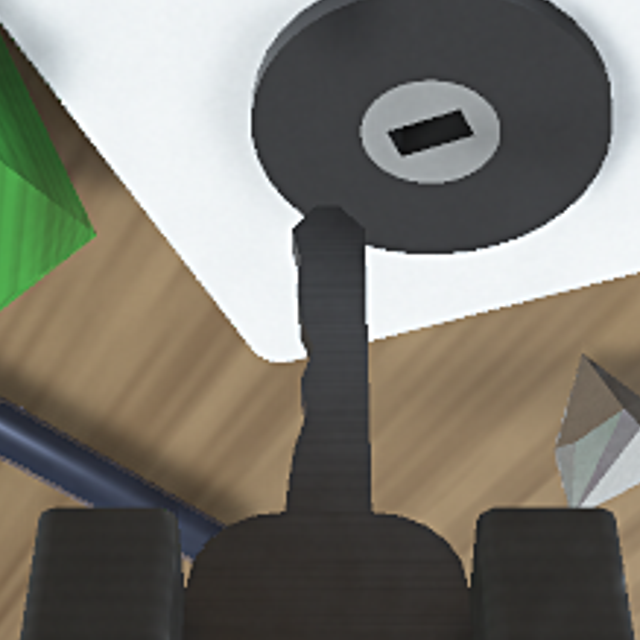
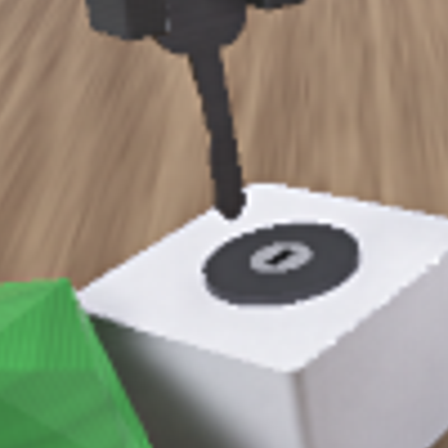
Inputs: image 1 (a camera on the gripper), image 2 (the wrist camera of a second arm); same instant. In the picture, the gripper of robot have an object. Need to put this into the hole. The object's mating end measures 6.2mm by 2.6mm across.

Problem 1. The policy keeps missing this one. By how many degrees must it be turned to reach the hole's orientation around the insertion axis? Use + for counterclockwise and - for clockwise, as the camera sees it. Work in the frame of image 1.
24.8°
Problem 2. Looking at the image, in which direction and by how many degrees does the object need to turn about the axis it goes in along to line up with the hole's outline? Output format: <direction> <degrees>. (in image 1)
counterclockwise 24.8
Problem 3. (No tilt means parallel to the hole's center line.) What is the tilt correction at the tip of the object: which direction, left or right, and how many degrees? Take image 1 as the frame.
Right, 2.7°
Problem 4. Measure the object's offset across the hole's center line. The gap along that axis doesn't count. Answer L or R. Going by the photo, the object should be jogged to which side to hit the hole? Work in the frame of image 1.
R
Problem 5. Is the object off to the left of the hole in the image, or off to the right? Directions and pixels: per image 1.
It's off to the left.
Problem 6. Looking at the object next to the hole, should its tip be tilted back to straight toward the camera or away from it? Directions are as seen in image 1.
Its tip should be tilted back toward the camera.
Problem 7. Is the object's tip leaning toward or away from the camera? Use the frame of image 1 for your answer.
It's leaning away from the camera.
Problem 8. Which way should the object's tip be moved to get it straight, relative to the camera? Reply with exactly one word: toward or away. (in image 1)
toward
